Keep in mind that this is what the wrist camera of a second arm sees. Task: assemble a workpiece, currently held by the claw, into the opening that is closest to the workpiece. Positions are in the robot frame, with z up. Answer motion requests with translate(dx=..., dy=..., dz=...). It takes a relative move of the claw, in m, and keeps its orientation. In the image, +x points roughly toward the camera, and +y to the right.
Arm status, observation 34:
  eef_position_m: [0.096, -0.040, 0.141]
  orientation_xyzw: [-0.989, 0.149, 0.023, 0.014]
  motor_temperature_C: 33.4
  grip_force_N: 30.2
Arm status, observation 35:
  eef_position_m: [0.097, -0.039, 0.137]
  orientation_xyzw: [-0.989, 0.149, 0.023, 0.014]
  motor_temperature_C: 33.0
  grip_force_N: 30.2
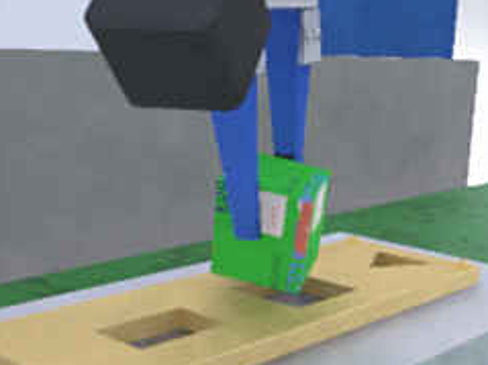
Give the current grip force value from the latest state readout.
30.2 N
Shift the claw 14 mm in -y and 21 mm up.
translate(dx=0.000, dy=-0.014, dz=0.021)
